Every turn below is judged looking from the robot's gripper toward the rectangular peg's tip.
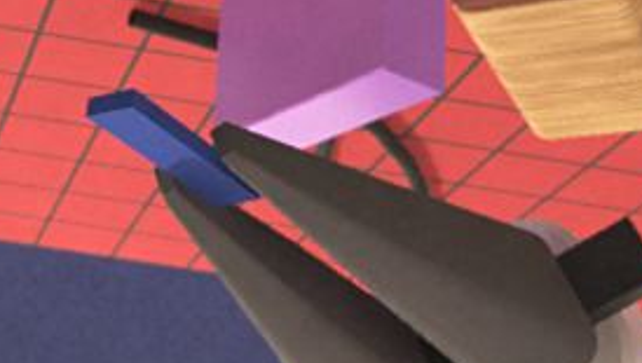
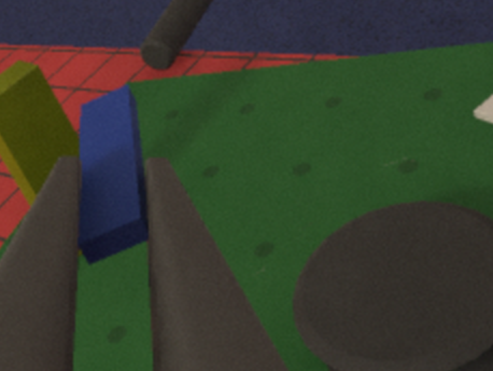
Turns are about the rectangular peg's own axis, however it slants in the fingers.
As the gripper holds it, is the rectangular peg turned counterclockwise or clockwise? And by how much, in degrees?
26 degrees counterclockwise
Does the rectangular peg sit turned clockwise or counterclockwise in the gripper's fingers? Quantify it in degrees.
26 degrees counterclockwise
